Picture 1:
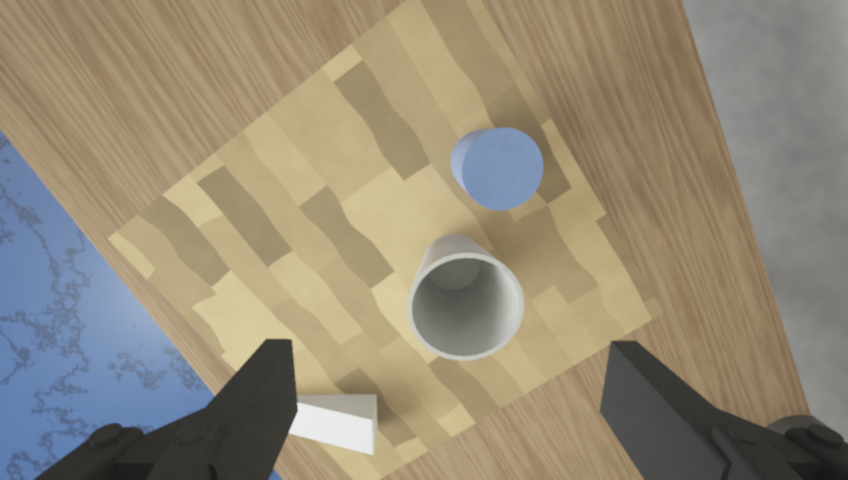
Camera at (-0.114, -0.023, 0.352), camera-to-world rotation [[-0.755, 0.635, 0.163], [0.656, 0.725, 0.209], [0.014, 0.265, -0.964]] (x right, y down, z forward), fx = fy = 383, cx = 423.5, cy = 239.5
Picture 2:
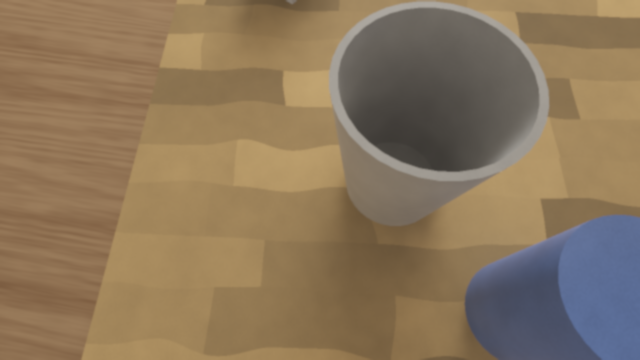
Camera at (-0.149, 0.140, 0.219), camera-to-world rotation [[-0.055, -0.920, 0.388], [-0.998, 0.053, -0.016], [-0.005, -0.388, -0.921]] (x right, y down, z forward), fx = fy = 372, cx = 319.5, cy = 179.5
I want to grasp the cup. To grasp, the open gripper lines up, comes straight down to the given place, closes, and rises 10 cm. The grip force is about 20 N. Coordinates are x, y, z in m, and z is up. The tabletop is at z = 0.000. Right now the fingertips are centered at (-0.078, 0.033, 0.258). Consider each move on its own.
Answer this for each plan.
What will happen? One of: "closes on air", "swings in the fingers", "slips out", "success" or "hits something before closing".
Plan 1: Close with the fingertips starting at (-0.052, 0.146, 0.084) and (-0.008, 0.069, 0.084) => slips out
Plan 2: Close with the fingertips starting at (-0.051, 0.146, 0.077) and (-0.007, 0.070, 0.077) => slips out
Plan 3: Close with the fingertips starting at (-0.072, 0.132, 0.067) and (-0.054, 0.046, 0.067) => success
